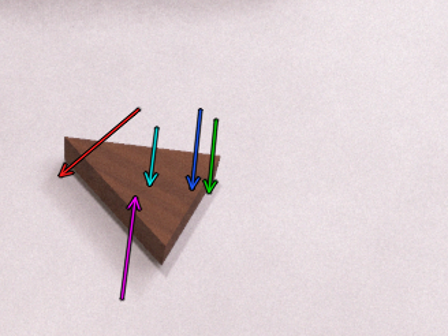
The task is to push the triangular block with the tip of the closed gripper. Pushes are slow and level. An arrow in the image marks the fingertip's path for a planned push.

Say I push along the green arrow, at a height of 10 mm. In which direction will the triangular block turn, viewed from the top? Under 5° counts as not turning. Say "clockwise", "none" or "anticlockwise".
clockwise
